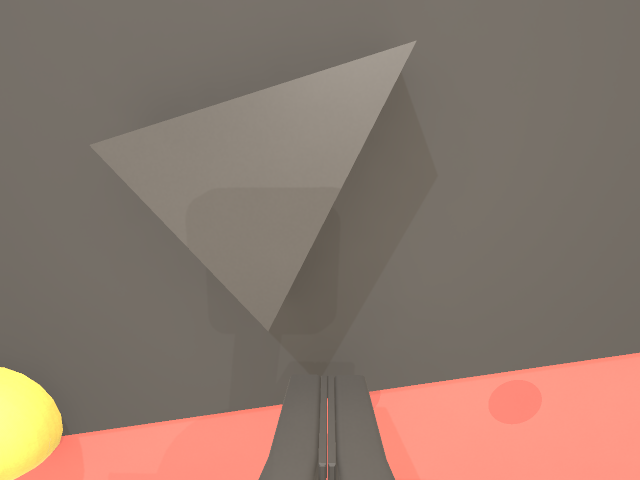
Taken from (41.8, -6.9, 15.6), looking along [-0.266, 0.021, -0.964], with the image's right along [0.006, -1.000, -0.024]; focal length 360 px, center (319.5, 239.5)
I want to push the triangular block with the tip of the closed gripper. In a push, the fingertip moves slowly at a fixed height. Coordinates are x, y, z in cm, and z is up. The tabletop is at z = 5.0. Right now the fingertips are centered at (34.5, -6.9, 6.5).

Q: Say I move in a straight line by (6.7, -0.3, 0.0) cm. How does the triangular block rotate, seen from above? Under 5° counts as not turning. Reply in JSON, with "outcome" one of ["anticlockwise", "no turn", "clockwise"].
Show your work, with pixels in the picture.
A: The push goes from (327, 395) to (343, 166).
In the picture, it goes mostly up.
The center of mass is at (262, 178).
The push's line passes right of the center of mass.
Pushing up, right of the center of mass, turns it counterclockwise.
Answer: {"outcome": "anticlockwise"}

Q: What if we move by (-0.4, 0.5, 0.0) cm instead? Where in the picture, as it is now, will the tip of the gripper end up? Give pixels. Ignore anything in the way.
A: (312, 406)

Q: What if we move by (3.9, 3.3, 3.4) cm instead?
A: (142, 338)

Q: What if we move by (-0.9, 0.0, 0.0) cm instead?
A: (327, 421)
